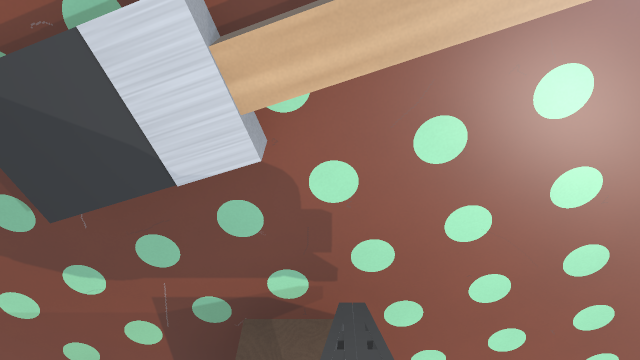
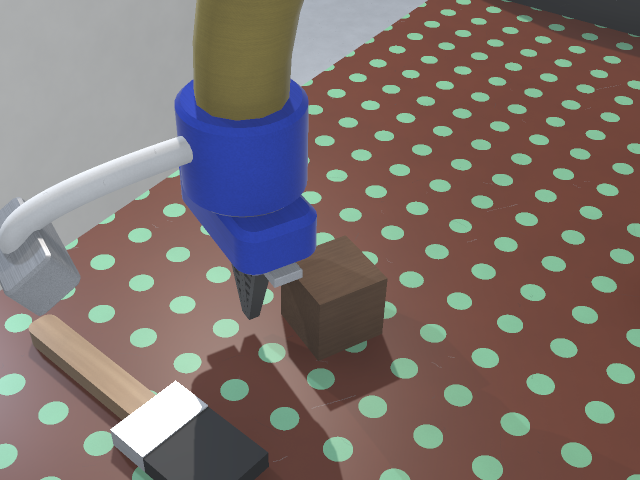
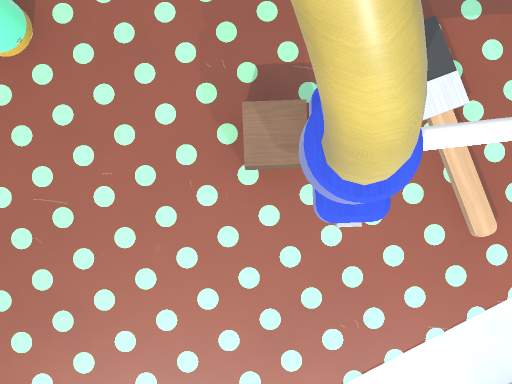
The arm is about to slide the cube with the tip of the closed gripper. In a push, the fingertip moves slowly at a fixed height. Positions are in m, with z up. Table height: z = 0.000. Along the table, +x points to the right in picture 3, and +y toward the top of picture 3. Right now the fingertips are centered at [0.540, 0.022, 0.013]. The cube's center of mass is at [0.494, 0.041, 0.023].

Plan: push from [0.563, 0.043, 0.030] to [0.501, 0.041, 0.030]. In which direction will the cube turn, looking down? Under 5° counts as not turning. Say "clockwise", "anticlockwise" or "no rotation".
no rotation
